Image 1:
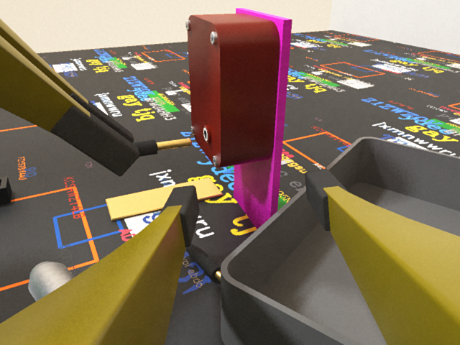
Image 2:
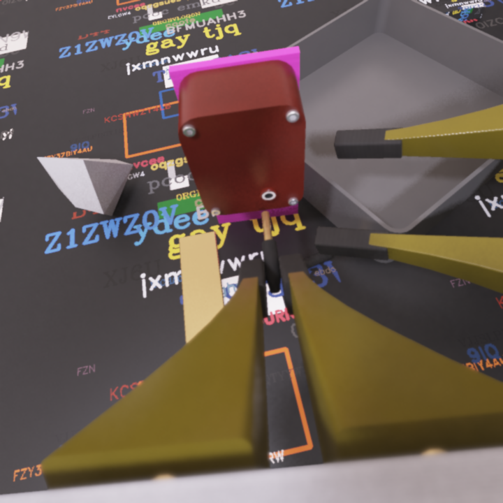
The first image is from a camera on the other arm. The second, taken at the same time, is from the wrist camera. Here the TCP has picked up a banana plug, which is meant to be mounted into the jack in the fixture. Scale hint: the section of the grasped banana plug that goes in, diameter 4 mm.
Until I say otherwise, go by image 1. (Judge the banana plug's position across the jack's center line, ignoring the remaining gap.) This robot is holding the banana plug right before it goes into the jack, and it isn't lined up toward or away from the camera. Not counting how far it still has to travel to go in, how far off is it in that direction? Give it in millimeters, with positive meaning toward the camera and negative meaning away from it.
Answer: -4.3 mm
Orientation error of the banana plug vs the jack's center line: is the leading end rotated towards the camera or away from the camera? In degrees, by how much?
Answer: 0 deg
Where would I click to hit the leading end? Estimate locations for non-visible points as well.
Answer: (191, 141)
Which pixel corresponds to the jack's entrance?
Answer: (205, 134)
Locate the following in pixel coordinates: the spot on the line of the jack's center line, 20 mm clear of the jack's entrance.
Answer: (166, 139)
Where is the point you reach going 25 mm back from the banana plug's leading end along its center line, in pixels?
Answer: (141, 148)
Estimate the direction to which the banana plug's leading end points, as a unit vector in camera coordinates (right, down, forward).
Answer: [0.94, -0.16, 0.31]
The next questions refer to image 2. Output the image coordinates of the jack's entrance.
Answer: (268, 195)
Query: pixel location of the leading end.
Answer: (265, 212)
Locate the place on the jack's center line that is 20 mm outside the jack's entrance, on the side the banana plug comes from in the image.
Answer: (273, 229)
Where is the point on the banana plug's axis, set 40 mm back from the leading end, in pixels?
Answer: (274, 284)
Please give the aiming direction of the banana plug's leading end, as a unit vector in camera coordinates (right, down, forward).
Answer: [-0.09, -0.87, 0.48]
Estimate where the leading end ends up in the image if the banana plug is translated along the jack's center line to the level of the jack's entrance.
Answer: (263, 201)
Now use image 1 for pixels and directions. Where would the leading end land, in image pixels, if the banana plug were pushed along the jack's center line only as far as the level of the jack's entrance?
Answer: (204, 140)
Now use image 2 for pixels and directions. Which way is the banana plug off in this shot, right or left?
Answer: It's off to the left.
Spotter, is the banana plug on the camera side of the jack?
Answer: No
